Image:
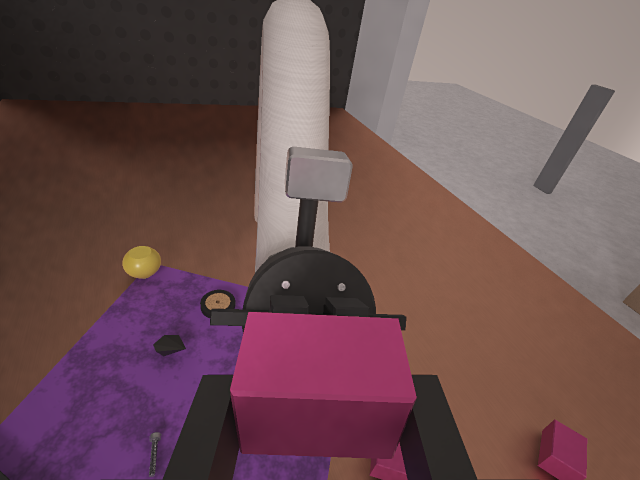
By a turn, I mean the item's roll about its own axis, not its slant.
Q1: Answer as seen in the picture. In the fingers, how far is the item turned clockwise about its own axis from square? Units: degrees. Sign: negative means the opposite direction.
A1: 3
